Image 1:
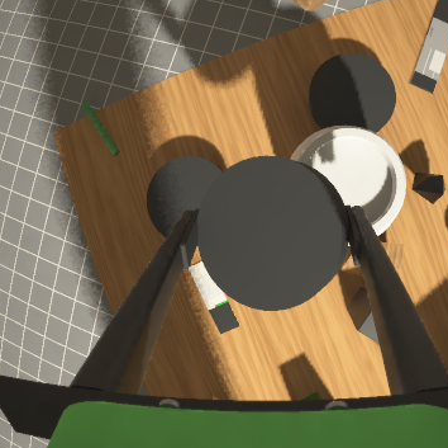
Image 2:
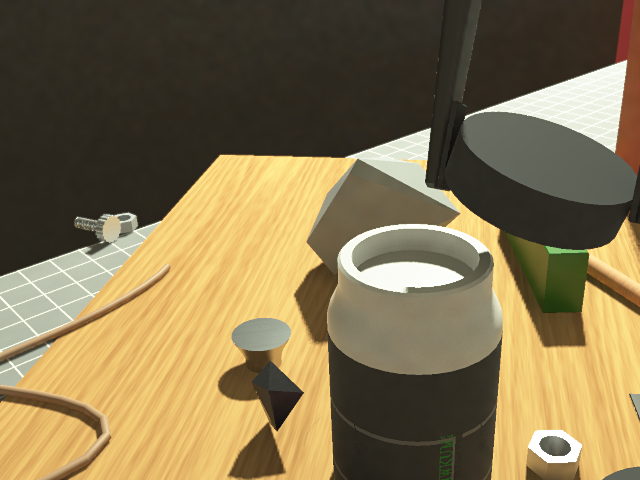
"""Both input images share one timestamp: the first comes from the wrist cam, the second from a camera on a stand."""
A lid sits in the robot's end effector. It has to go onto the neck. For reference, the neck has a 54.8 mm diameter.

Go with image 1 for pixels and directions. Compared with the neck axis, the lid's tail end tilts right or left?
Left
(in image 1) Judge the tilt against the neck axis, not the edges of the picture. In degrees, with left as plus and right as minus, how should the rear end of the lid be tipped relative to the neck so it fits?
-17°
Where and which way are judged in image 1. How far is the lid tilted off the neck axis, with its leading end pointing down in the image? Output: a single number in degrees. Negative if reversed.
-1
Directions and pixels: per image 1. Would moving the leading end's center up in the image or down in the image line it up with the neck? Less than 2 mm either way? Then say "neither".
Up
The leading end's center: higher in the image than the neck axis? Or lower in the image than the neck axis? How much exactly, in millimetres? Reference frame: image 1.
21.1 mm lower
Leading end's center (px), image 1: (279, 230)
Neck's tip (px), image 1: (350, 183)
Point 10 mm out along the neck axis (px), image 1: (353, 182)
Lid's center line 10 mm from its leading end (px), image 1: (270, 232)
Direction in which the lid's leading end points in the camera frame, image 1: [0.32, 0.00, 0.95]
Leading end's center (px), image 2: (530, 197)
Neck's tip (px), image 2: (414, 255)
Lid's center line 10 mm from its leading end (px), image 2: (541, 172)
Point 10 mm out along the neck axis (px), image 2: (415, 230)
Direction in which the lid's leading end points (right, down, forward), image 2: [-0.22, 0.81, 0.55]
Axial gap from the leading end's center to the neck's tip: 20.4 mm
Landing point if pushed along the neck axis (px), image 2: (525, 250)
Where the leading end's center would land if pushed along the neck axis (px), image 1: (280, 228)
